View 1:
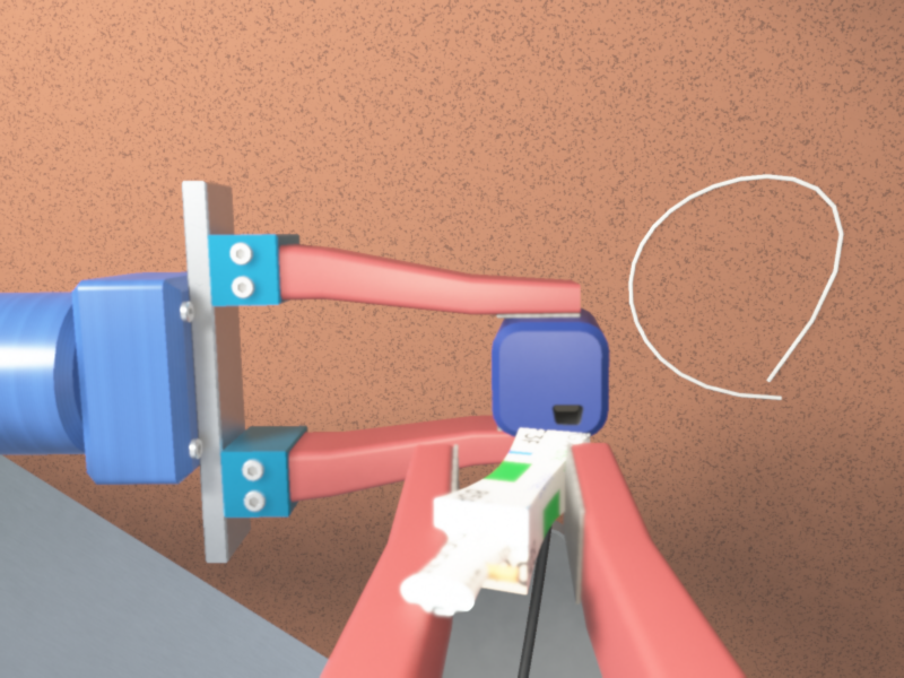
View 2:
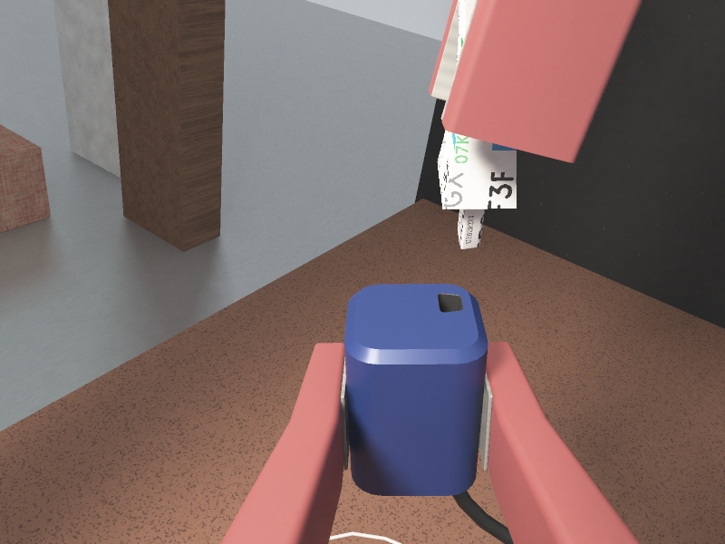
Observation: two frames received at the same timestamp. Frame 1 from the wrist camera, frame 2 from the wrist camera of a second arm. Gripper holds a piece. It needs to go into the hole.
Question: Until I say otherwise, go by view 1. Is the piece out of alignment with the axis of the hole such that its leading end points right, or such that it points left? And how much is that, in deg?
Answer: Right, 15°
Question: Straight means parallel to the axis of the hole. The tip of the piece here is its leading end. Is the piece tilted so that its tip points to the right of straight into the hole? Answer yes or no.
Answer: yes
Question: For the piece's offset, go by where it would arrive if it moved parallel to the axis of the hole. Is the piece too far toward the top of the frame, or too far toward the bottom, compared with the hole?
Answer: Too far toward the bottom
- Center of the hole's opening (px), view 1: (567, 414)
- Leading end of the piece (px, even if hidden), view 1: (569, 444)
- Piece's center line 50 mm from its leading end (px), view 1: (494, 529)
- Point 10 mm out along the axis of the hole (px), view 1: (569, 425)
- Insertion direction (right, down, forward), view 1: [0.11, -0.14, 0.98]
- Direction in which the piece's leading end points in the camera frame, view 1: [0.37, -0.14, 0.92]
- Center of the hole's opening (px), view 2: (450, 302)
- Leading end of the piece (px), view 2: (468, 238)
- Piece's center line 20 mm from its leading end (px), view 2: (478, 152)
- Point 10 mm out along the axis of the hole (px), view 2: (452, 260)
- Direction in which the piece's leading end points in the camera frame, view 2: [0.03, 0.71, 0.71]
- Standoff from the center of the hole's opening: 15 mm
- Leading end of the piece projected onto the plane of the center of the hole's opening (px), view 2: (464, 302)
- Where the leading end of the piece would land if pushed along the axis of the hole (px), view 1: (567, 427)
